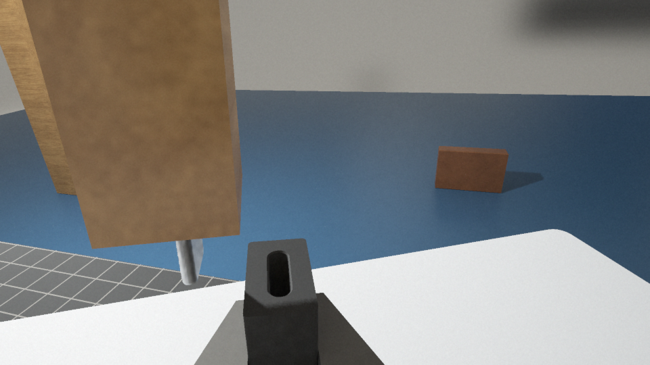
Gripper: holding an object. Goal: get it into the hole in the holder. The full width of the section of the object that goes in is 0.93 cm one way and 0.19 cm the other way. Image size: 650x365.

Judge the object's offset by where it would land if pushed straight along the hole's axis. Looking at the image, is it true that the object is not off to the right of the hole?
Yes

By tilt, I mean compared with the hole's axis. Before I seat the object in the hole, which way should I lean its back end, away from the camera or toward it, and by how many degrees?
Toward the camera, by 4 degrees.

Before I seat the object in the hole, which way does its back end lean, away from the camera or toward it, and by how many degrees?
Away from the camera, by 4 degrees.

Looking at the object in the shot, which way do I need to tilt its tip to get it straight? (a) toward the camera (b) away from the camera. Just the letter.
b

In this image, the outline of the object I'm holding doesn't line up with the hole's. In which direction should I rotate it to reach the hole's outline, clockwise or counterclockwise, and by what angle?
Clockwise, 3°.

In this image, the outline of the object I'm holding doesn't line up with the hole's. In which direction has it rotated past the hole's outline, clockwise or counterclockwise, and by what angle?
Counterclockwise, 3°.
